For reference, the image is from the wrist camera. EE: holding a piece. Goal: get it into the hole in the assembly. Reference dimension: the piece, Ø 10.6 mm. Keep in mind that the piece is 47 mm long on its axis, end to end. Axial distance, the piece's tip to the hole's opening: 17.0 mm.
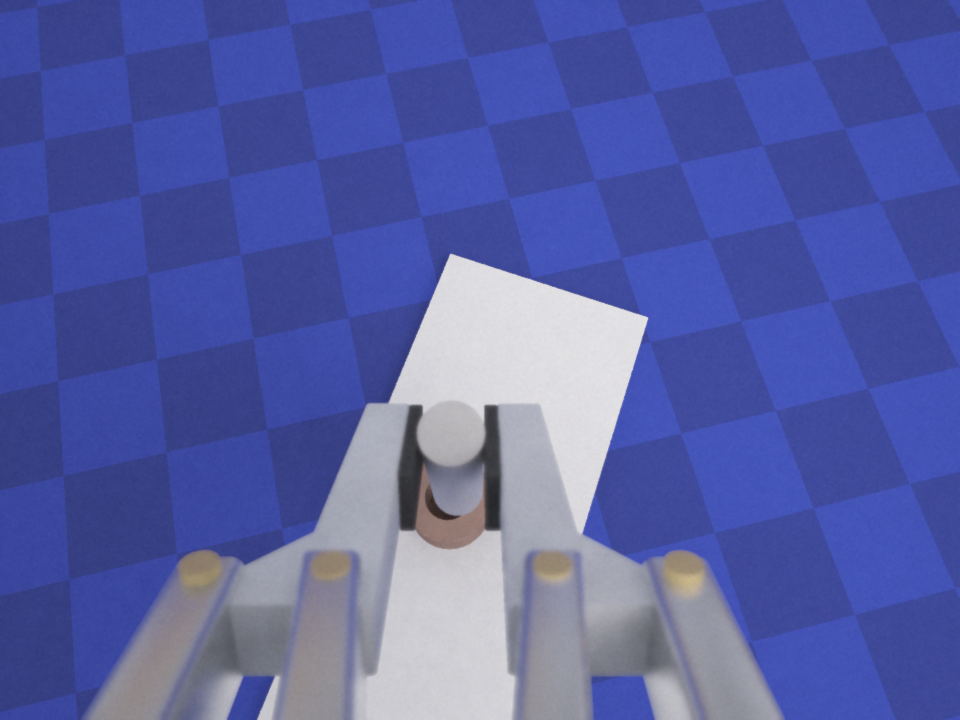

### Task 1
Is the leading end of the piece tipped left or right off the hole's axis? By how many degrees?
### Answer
0°
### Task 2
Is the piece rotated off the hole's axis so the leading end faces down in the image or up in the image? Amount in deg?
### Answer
down, 1°
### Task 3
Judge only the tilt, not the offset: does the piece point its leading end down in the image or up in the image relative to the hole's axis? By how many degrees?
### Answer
down, 1°
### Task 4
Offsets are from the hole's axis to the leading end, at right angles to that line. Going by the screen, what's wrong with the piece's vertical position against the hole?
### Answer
It's low
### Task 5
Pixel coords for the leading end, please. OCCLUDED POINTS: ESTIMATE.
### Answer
(457, 490)
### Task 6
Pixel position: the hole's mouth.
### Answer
(447, 496)
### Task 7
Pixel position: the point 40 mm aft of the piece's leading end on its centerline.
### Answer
(452, 443)
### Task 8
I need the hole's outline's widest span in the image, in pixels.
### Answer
46 px
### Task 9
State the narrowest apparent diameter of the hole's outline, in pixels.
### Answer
46 px
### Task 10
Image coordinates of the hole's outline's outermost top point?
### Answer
(448, 474)
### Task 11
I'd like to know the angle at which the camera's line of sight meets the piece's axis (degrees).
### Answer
11°
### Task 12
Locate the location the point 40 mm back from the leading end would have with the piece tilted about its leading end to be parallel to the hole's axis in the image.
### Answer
(452, 447)
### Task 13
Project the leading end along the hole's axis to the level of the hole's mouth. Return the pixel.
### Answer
(459, 503)
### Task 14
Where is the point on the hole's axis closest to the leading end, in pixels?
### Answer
(445, 483)
